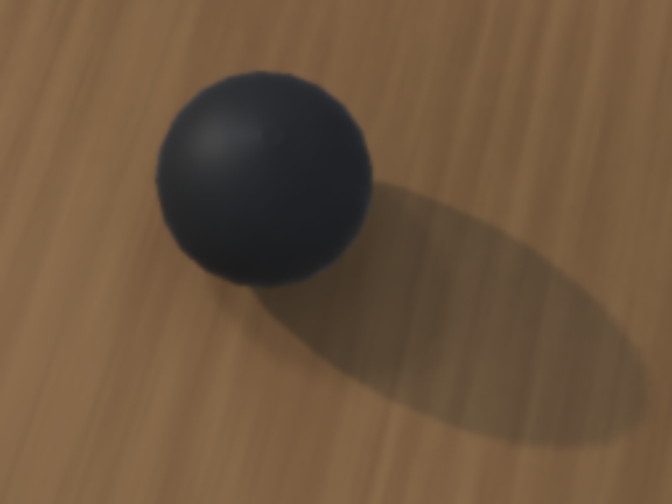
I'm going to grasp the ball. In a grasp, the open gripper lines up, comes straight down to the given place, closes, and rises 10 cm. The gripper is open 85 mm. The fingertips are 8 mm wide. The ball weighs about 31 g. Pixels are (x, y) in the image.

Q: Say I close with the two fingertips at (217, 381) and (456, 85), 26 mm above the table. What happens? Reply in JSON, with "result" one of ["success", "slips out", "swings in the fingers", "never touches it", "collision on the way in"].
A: {"result": "slips out"}
